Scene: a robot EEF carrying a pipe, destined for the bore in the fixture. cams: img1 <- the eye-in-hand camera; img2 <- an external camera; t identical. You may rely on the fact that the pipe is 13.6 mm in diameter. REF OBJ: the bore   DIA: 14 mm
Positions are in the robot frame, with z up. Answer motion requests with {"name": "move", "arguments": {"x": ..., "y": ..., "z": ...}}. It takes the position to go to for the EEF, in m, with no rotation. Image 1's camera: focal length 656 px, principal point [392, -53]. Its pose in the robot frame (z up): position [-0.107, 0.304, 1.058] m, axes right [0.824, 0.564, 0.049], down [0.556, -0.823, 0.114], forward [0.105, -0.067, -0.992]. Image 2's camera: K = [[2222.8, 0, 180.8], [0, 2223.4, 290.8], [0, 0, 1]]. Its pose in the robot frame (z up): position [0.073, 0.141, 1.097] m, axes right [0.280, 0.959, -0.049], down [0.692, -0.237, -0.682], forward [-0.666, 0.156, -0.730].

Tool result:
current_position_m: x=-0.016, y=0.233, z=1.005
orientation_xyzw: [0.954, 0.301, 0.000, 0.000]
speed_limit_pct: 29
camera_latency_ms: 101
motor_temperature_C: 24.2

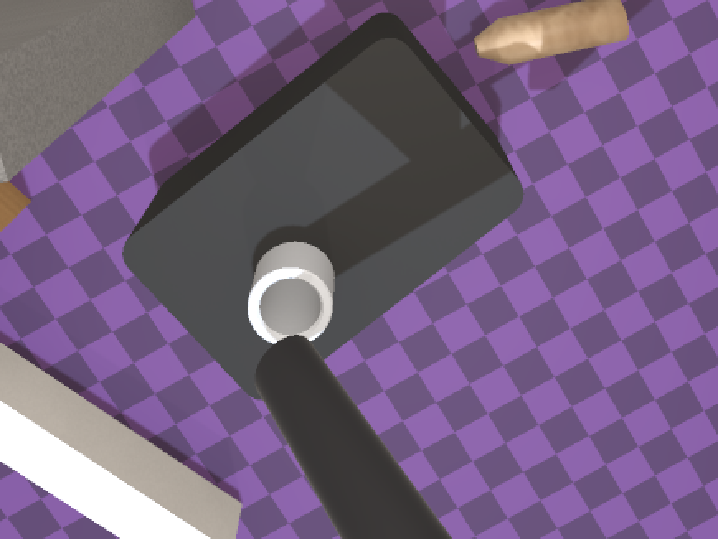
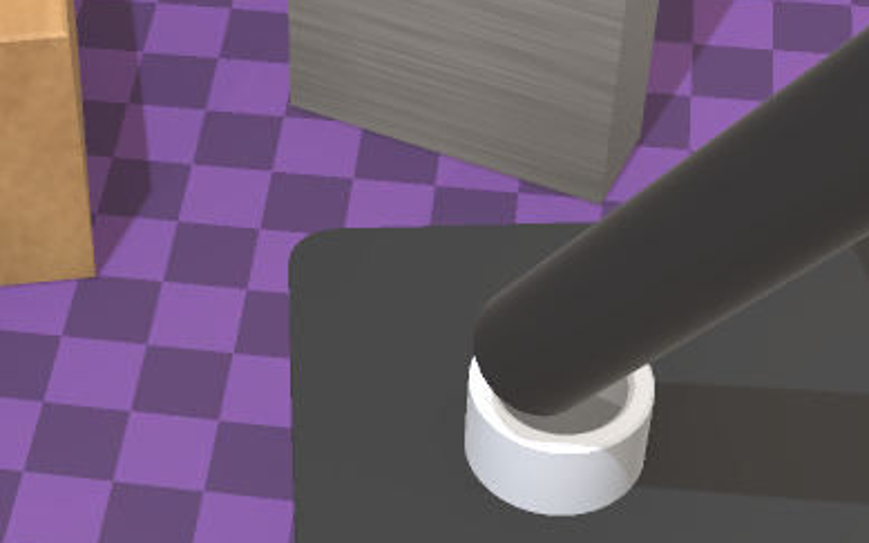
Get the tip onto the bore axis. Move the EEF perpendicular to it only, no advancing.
{"name": "move", "arguments": {"x": -0.019, "y": 0.238, "z": 1.005}}
